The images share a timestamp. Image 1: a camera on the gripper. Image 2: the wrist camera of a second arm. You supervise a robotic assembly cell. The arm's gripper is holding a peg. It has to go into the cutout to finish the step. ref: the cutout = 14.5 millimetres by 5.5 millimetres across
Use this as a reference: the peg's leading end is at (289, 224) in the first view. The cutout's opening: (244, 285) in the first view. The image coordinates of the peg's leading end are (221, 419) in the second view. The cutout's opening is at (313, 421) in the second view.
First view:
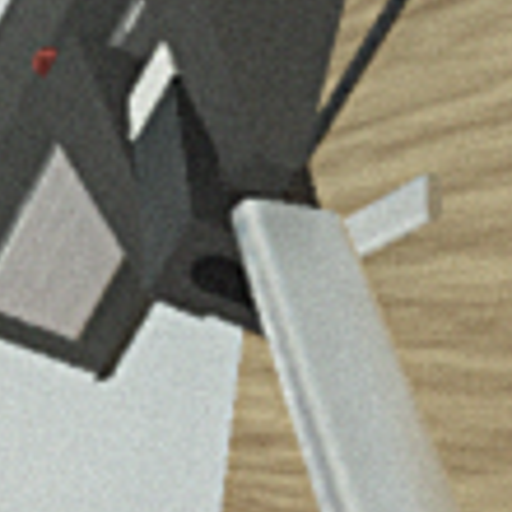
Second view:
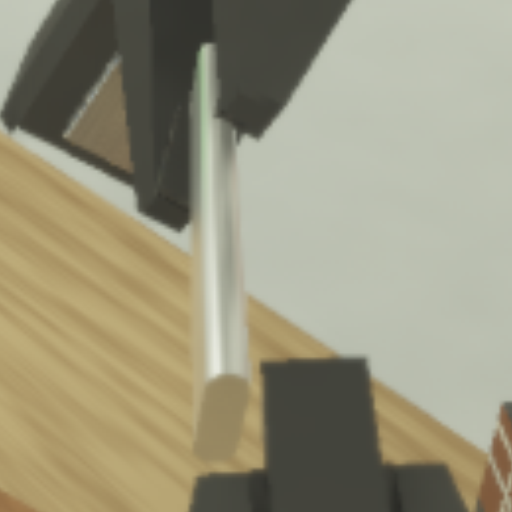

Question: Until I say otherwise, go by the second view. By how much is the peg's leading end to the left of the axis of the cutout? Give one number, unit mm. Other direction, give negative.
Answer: 10.4
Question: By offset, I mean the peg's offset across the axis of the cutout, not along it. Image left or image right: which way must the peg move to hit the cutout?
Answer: Image right
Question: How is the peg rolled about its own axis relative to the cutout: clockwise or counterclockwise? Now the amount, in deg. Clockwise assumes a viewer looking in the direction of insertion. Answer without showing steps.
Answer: counterclockwise, 12 degrees
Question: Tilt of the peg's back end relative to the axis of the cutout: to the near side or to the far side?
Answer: far side
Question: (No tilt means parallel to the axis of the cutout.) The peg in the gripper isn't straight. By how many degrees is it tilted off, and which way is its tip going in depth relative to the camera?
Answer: 5°, tip toward the camera
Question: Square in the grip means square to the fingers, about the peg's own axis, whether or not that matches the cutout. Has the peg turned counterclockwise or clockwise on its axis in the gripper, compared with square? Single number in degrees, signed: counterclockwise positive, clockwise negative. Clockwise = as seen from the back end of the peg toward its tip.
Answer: -22
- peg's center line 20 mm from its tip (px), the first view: (325, 325)
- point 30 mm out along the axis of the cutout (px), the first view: (273, 440)
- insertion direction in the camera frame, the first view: [-0.14, -0.64, 0.76]
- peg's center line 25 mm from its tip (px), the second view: (216, 286)
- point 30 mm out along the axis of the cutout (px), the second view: (295, 249)
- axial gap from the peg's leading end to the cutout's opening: 1.2 mm
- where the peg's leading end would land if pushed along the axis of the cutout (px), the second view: (221, 427)
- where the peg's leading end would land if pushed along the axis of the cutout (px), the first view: (288, 219)
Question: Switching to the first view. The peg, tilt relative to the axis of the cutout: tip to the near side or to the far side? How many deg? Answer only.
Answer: near side, 3 degrees
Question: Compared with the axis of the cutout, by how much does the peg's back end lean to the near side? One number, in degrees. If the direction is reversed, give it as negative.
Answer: -3
